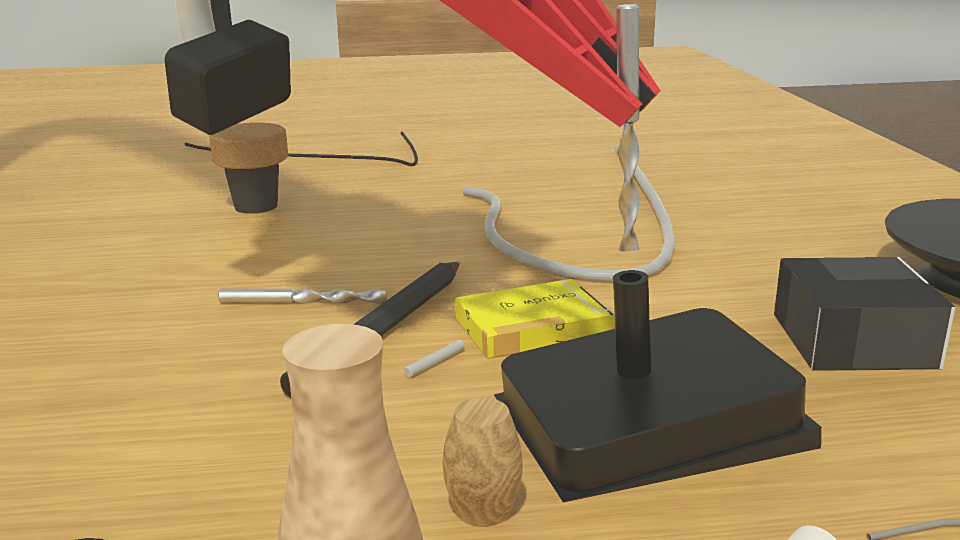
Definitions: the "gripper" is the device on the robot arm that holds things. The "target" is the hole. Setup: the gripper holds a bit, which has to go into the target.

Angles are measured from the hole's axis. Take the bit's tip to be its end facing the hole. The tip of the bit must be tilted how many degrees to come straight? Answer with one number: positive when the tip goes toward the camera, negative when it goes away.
-3°
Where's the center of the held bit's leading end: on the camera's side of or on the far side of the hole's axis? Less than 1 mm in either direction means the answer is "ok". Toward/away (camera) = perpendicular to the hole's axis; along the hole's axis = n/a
ok
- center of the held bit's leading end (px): [629, 249]
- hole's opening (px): [630, 277]
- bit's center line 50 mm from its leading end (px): [628, 92]
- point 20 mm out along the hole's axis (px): [628, 219]
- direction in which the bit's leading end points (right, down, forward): [0.07, 0.93, 0.37]
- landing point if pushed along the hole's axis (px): [630, 277]
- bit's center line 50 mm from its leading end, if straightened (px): [623, 94]
